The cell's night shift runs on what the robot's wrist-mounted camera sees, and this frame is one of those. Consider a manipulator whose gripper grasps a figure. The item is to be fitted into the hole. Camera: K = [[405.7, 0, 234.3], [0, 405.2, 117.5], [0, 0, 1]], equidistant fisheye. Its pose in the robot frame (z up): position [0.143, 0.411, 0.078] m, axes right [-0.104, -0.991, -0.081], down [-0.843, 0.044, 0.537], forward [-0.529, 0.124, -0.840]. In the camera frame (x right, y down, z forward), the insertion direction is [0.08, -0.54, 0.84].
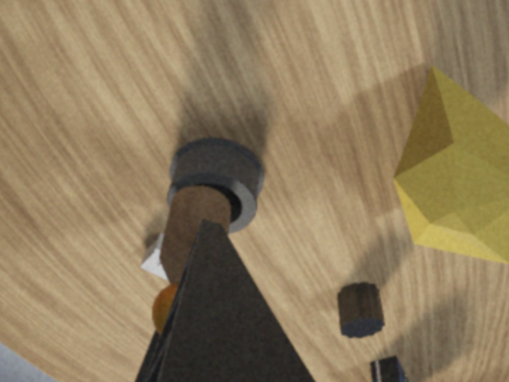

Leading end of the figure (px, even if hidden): x=200, y=206
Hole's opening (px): x=211, y=206
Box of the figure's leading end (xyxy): [172, 186, 228, 225]
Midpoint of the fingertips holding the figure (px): x=194, y=259
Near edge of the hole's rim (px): x=215, y=183
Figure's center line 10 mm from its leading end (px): x=197, y=228
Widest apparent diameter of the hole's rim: 63 px
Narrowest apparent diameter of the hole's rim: 43 px
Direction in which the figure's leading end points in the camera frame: [0.04, -0.54, 0.84]
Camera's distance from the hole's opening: 13.8 cm
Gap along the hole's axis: 1.8 mm
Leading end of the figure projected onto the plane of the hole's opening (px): x=201, y=202

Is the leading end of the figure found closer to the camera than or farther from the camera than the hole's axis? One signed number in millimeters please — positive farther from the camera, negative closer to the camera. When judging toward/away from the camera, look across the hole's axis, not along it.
-0.7

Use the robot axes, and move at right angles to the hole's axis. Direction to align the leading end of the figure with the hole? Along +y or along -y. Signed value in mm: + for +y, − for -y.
-3.1

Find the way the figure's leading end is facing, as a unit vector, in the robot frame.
[0.00, 0.04, -1.00]

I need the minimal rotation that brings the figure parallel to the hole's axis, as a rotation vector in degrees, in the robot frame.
[-2, 0, 0]

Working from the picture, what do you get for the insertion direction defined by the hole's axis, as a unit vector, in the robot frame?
[0.00, 0.00, -1.00]

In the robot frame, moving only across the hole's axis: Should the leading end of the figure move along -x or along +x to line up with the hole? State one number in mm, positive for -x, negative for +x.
1.7
